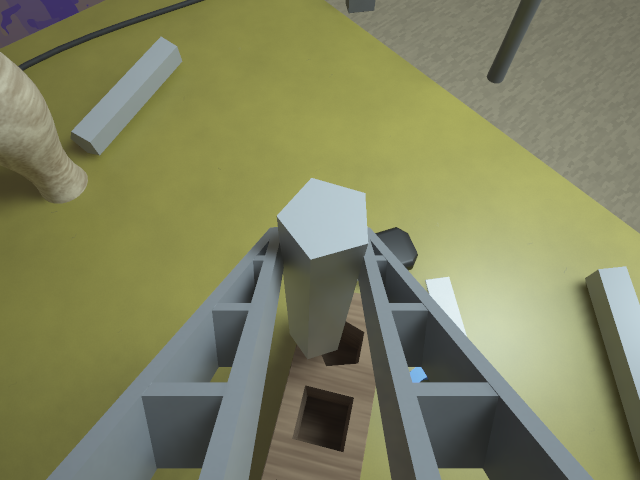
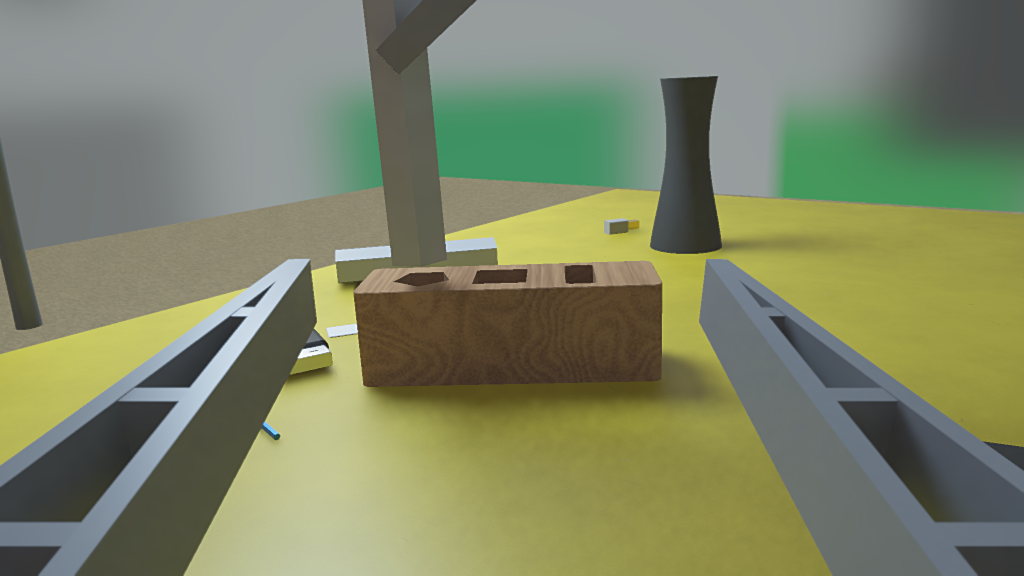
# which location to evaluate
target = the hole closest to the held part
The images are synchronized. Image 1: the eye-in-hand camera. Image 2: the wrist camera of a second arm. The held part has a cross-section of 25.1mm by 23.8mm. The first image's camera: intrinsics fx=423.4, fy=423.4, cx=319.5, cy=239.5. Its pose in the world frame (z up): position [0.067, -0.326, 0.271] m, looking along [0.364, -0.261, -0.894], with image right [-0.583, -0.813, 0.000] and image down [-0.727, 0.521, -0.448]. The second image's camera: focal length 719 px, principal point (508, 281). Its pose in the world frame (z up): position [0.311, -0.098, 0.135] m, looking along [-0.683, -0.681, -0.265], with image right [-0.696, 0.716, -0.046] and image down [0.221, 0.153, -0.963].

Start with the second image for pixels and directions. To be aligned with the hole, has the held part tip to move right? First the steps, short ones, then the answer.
Bottom at (419, 261), hole at (422, 278)
Gap along the axis ≈ 11.8 mm
Pushed straight in, it lands at (421, 285)
Its miss has a component of 2.0 px left
Scale that way ≈ 2.12 px/mm
Offset = 2.0 / 2.12 = 0.9 mm
=> Yes

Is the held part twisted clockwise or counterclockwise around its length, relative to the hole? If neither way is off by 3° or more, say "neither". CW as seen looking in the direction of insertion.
Counterclockwise

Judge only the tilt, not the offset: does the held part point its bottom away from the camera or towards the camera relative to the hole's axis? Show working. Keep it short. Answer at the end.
If it were straight, the held part would be seen about 77° from end-on
It's seen about 78° from end-on
Its back end leans 78 - 77 = 1° away from the camera, so its bottom points towards the camera
=> Towards

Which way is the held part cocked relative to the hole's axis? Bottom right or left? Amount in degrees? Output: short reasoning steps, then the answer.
Bottom at (419, 261)
50 mm back along its center line: (408, 151)
If it were straight, that would be at (410, 151)
The difference has a component of 2.5 px left
At about 2.27 px/mm, that's 2.5 / 2.27 = 1.1 mm
Its back end leans asin(1.1 / 50) = 1° that way, so its bottom points right
=> 1° right

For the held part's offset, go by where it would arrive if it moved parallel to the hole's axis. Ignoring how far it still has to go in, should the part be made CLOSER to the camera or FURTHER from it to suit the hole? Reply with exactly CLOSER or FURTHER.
FURTHER
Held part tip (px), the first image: (315, 334)
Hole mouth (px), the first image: (339, 342)
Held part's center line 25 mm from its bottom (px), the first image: (317, 319)
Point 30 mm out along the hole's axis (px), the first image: (342, 327)
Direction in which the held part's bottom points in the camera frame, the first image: [-0.03, 0.47, 0.88]
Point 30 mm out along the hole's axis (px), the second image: (417, 217)
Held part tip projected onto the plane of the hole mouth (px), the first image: (316, 339)

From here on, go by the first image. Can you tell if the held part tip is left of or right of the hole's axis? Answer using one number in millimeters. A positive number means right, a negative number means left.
-12.6

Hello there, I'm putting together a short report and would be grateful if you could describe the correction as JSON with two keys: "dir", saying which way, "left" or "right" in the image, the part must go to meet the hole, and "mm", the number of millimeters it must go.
{"dir": "right", "mm": 12.6}
